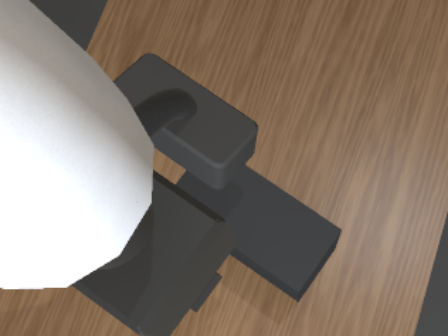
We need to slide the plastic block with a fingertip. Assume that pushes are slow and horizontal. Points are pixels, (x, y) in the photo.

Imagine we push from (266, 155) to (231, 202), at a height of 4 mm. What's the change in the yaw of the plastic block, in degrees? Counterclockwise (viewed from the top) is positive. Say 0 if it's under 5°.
16
